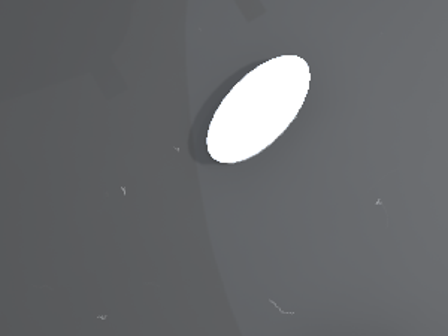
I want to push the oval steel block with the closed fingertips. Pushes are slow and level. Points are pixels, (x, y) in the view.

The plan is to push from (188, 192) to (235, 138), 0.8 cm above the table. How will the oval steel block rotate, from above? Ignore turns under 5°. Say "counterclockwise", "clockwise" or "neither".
neither
